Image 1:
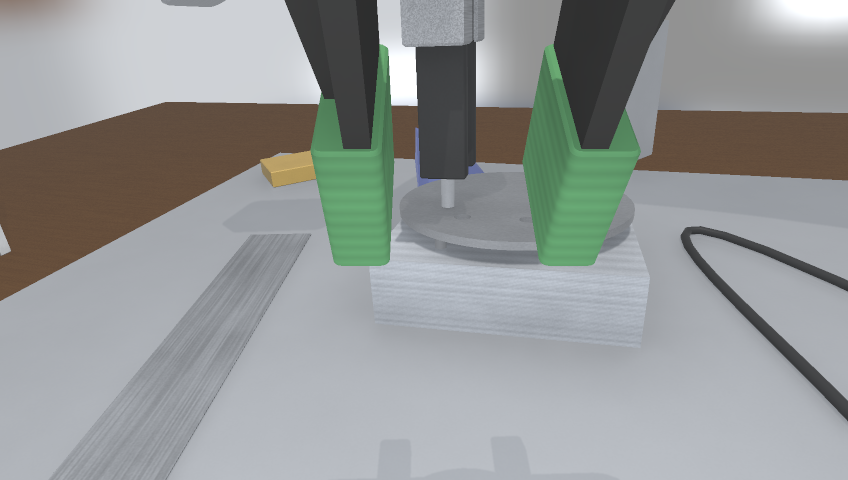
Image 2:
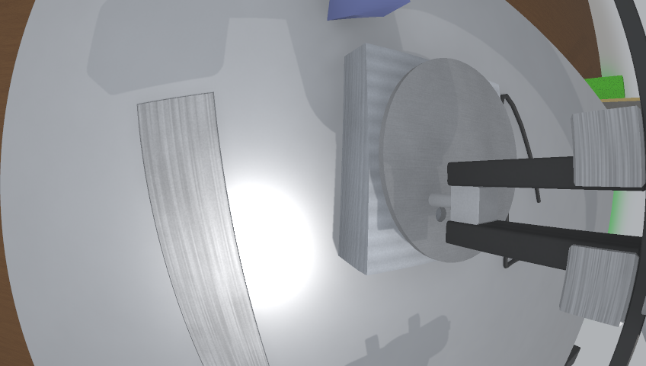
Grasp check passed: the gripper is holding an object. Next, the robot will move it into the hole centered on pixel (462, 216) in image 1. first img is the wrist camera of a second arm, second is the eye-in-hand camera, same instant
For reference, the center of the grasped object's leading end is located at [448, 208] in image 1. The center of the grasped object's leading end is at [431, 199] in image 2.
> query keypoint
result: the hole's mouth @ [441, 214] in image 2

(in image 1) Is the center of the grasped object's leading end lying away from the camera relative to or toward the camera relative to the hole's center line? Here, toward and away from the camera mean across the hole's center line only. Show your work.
Image 1: tip at [448, 208], hole at [462, 216]
Image 2: tip at [431, 199], hole at [441, 214]
Let g be the gap along the axis, d the offset away from image 1's camera, and s the offset to the right in image 1
s ≈ -6.2 mm
In image 1 it looks 4.0 mm out along the axis: 0.95 g + 0.32 d = 4.0
In image 2 it looks -6.0 mm across the axis (down is positive): -0.94 d - 0.35 s = -6.0
Solving: g = 1.3 mm, d = 8.7 mm
Final answer: away

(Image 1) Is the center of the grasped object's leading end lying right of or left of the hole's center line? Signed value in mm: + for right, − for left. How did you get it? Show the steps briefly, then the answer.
Tip at [448, 208], hole at [462, 216]
Gap along the axis ≈ 1.3 mm
Pushed straight in, it lands at [448, 210]
Its miss has a component of 14.1 px left
Scale that way ≈ 2.27 px/mm
Offset = 14.1 / 2.27 = 6.2 mm
Final answer: -6.2

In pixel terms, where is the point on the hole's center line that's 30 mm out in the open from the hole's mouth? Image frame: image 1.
[461, 148]

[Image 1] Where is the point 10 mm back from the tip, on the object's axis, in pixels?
[447, 186]

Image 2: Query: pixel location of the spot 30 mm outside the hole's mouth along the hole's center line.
[491, 221]

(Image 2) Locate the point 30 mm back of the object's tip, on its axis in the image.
[484, 204]

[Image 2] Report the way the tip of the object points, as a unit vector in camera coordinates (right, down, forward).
[-0.38, 0.00, 0.93]

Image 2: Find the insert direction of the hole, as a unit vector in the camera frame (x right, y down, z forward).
[-0.38, 0.00, 0.93]

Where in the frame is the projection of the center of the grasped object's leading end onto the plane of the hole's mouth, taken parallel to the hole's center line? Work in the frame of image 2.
[429, 199]

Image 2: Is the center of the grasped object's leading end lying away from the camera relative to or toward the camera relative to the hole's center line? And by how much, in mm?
toward, 8.7 mm

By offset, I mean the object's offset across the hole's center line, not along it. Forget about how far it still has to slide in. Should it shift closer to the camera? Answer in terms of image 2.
No
